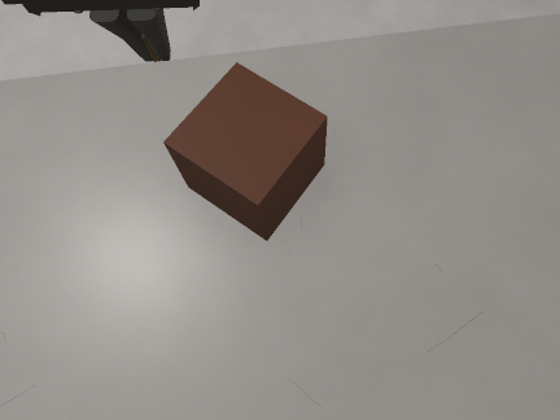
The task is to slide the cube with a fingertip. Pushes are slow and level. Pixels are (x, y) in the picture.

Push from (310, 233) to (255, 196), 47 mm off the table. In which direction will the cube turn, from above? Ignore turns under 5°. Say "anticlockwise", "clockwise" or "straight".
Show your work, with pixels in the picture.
In the picture, it goes mostly left.
The center of mass is at (252, 154). Projected to the push's height, it's at (249, 140).
The push's line passes below the center of mass.
Pushing left, below the center of mass, turns it clockwise.
Answer: clockwise
